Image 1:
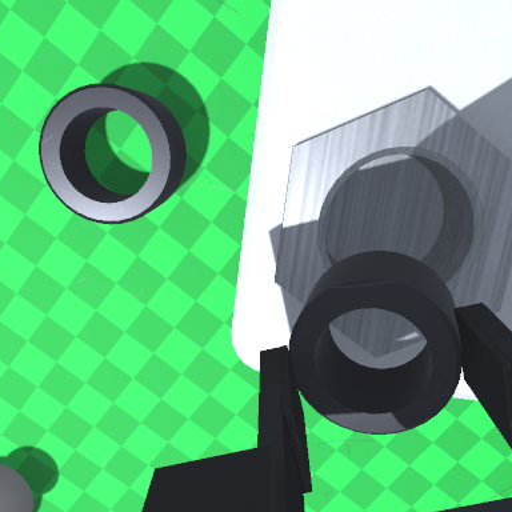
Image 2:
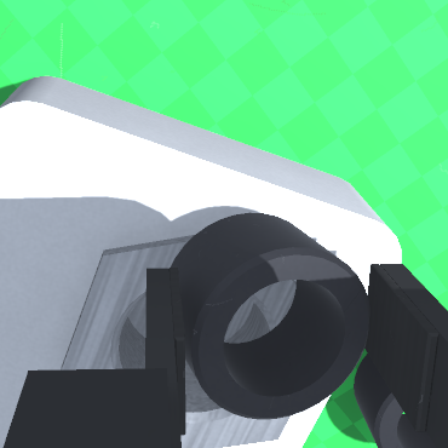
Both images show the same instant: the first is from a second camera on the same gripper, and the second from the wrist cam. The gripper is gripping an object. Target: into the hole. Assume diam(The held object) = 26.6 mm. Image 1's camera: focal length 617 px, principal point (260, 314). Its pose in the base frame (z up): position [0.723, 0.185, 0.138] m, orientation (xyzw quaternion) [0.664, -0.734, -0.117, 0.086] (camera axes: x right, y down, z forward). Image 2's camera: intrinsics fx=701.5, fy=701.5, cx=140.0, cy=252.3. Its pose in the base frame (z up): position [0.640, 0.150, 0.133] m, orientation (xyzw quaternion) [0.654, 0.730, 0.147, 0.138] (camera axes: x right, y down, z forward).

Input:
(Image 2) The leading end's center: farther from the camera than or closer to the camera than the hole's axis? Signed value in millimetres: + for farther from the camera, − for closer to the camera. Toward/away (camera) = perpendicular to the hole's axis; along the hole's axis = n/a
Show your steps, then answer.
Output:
Image 2: leading end at (243, 292), hole at (195, 353)
Image 1: leading end at (379, 323), hole at (400, 232)
Let g be the gap along the axis, d the offset away from image 2's camera, and s the offset to the right in image 2
s ≈ 9.6 mm
In image 2 it looks -8.6 mm out along the axis: 0.52 g + 0.85 d - 0.06 s = -8.6
In image 1 it looks 7.8 mm out along the axis: 0.25 g - 0.86 d - 0.44 s = 7.8
Solving: g = 5.0 mm, d = -12.5 mm
=> -12.5
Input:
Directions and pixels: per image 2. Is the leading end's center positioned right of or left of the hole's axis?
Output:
right
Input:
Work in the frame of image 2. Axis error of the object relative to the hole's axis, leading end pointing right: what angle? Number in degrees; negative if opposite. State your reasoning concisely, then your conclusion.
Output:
Leading end at (243, 292)
10 mm back along its center line: (267, 320)
If it were straight, that would be at (251, 323)
The difference has a component of 16.2 px right
At about 6.92 px/mm, that's 16.2 / 6.92 = 2.3 mm
Its rear end leans asin(2.3 / 10) = 13° that way, so its leading end points left
=> -13
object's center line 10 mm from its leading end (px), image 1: (374, 346)
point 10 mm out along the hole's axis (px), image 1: (411, 241)
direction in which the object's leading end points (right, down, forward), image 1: [0.24, -0.36, 0.90]
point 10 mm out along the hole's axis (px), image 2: (199, 385)
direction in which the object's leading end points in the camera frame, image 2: [-0.22, -0.35, 0.91]
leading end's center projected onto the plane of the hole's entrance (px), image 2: (239, 279)
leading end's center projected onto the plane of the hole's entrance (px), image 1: (374, 314)
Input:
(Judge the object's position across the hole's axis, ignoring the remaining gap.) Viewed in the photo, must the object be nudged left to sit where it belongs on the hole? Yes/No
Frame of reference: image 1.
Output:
No
